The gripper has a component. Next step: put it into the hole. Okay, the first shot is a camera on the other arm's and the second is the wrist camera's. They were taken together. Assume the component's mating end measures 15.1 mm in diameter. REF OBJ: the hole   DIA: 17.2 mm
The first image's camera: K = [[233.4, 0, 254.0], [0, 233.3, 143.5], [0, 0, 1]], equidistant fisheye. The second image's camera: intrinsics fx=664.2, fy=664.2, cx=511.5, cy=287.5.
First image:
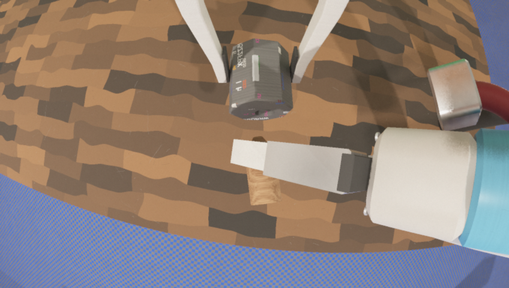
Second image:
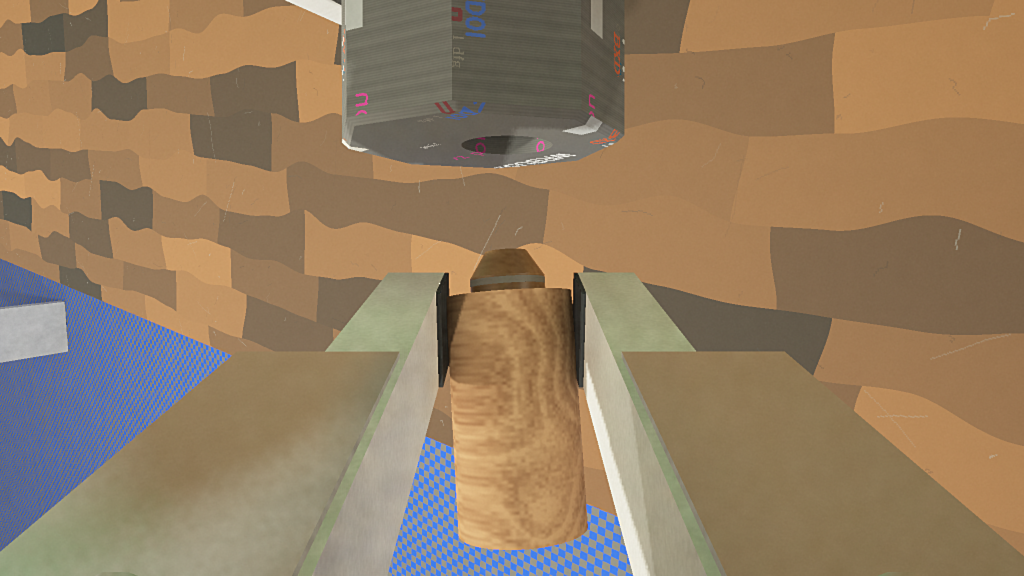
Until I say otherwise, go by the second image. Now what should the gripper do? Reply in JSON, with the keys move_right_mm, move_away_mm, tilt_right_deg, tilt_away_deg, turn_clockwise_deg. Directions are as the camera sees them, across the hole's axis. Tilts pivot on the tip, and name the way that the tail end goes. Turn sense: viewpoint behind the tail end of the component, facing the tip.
{"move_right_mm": 0.3, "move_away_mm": -9.2, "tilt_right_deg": -3, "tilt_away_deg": 5, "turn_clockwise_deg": 0}
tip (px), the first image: (257, 137)
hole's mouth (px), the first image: (264, 112)
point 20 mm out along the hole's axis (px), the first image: (265, 136)
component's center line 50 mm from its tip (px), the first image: (265, 197)
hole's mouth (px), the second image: (506, 145)
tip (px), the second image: (505, 251)
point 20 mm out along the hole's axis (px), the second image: (507, 251)
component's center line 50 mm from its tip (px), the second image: (521, 503)
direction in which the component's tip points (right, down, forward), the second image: [-0.06, -0.99, 0.08]
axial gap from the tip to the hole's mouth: 20 mm
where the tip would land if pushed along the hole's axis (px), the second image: (505, 154)
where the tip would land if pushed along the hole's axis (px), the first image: (257, 115)

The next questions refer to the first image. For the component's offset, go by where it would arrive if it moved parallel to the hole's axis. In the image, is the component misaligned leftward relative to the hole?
Yes

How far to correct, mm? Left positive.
-7 mm
